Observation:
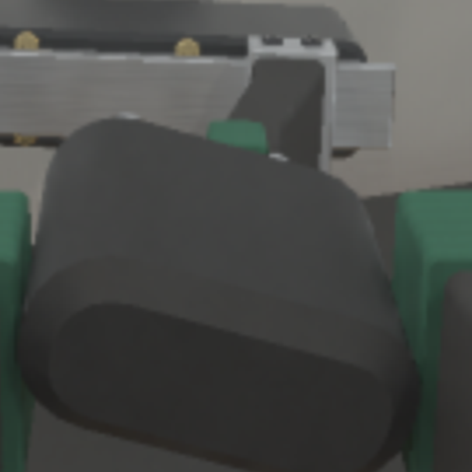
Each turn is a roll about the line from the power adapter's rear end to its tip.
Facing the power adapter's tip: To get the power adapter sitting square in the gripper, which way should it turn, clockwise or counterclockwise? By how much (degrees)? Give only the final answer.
Clockwise, 17°
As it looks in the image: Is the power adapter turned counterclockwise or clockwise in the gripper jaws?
Clockwise
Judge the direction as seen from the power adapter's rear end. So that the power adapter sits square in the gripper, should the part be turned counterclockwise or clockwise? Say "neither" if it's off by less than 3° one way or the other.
Counterclockwise
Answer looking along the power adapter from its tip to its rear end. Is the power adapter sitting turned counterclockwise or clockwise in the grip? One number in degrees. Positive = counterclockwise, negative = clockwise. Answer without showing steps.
+17
